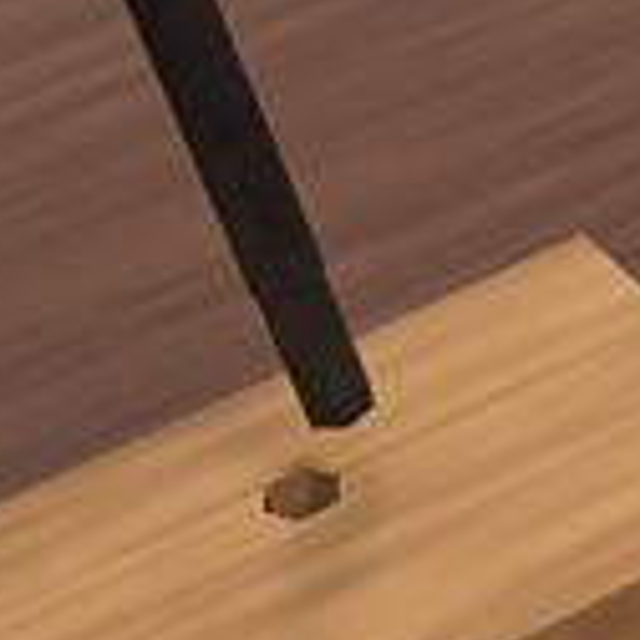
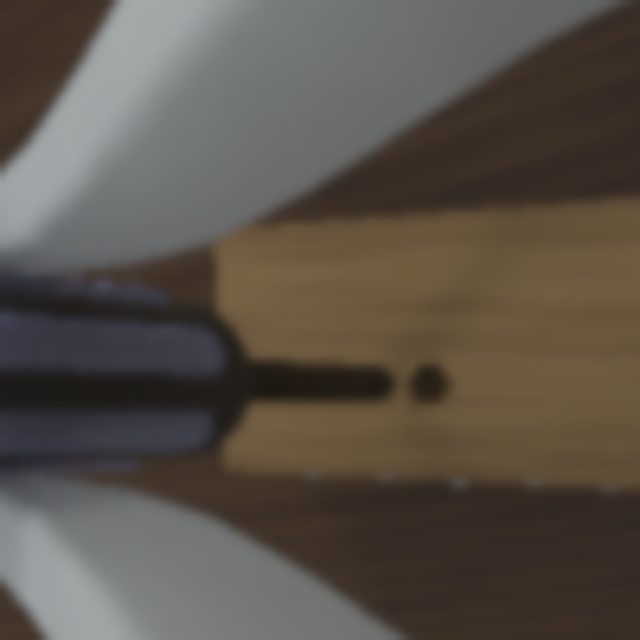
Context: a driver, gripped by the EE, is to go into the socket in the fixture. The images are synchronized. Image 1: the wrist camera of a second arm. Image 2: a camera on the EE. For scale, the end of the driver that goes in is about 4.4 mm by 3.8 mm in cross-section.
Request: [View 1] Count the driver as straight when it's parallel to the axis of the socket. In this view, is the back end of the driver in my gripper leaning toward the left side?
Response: Yes
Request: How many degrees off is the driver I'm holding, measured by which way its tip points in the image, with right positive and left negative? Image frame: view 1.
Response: 8°
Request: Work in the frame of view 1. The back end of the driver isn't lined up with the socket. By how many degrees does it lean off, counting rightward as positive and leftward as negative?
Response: -8°
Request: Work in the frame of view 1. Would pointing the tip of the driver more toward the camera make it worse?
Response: No
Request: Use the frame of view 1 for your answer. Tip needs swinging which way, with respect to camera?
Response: Toward the camera.
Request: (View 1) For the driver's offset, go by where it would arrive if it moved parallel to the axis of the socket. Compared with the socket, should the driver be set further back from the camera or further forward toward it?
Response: Further forward
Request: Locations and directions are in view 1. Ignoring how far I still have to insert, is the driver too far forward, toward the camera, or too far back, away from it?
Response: It's too far back.
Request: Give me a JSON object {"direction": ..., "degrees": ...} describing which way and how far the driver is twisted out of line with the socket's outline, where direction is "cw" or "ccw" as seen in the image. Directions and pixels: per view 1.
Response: {"direction": "ccw", "degrees": 11}
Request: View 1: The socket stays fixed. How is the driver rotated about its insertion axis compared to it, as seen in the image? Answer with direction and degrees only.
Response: counterclockwise 11 degrees
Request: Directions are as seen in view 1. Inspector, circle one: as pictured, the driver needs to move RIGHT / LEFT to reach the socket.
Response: Left
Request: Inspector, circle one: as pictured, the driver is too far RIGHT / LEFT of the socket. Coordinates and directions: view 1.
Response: Right
